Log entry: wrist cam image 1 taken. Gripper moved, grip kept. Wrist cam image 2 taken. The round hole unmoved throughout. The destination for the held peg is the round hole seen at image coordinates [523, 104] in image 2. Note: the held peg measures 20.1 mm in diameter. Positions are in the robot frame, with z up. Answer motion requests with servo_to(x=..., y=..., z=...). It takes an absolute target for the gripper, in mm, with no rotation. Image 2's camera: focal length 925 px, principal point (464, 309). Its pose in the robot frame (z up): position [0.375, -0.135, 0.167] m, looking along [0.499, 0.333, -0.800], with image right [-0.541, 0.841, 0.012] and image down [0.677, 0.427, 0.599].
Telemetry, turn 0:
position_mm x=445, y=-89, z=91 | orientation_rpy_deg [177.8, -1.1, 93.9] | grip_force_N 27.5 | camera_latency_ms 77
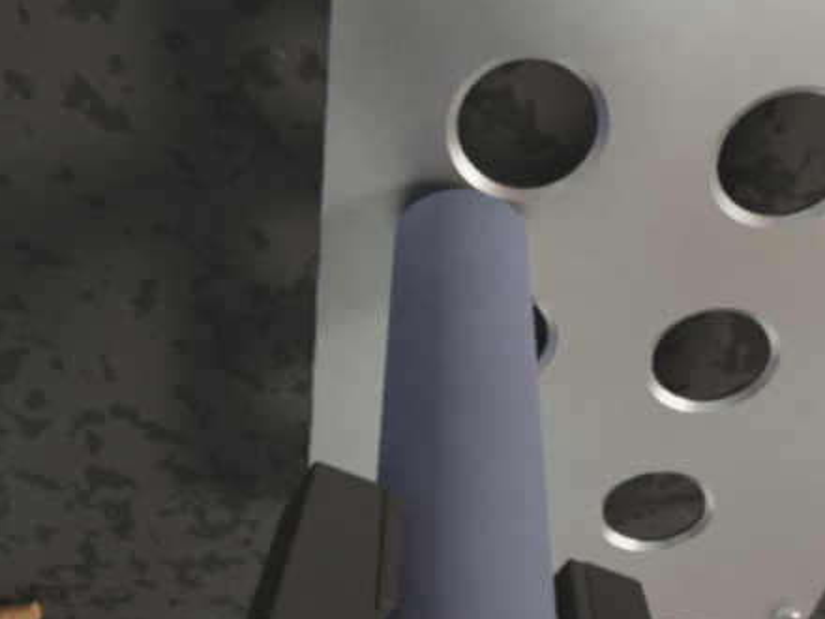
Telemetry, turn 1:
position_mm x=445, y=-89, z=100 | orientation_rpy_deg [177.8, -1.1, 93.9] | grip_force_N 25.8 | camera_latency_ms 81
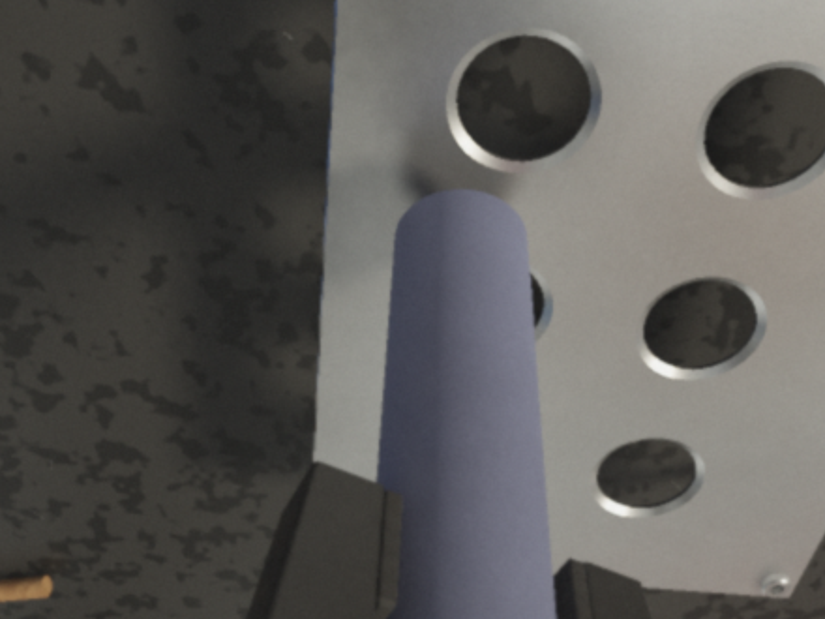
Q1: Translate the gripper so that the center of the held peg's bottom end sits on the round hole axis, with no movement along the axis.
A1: servo_to(x=425, y=-90, z=100)
